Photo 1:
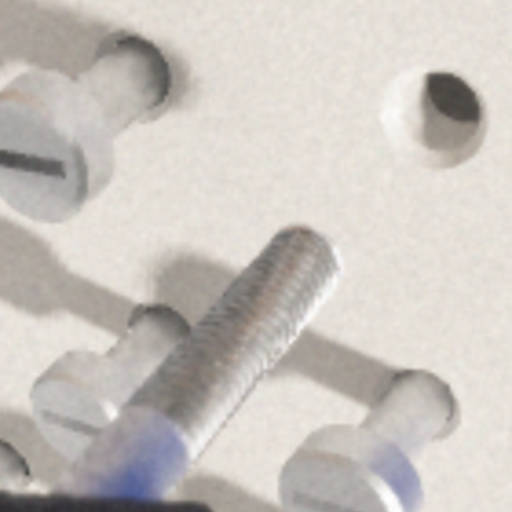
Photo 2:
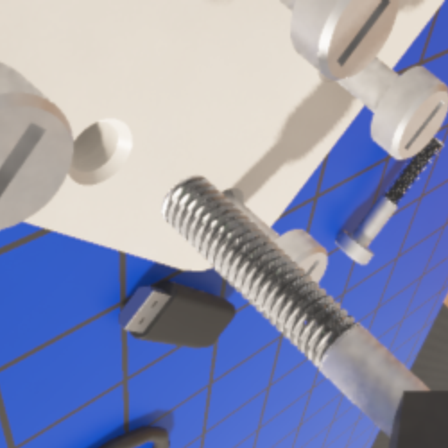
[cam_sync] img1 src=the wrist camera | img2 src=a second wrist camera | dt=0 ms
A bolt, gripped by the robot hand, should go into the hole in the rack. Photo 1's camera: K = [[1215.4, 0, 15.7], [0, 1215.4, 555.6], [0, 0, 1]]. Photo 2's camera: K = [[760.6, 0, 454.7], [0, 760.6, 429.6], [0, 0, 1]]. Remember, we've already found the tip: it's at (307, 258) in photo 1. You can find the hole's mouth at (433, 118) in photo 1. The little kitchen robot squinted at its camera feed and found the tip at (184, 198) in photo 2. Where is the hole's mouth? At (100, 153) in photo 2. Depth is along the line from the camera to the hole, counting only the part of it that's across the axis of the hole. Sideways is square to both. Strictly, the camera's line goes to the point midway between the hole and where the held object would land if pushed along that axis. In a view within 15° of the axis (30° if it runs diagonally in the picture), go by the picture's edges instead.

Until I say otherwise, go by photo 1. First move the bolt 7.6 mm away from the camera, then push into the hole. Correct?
Not yet. That move goes the wrong way. Swing the bolt's back end 2° left, pivoting on its tip. Shift the bolt 7.6 mm towards the camera. Then slide it straight in.
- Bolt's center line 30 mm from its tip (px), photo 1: (147, 447)
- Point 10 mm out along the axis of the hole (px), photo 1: (388, 165)
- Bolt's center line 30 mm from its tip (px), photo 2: (345, 352)
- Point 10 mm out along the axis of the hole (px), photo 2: (149, 197)
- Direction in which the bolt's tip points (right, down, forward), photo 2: [-0.72, -0.68, 0.12]
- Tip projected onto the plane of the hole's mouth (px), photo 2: (88, 112)
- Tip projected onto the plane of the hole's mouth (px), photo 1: (391, 169)
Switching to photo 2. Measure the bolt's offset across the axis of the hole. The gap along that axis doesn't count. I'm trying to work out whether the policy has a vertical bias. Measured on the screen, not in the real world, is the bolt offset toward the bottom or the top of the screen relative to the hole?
Top
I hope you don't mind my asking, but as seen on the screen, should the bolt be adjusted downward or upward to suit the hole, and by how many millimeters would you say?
Downward, 3.1 mm
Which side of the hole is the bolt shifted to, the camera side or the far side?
The camera side, 6.9 mm.
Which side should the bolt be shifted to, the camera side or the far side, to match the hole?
The far side, 6.9 mm.
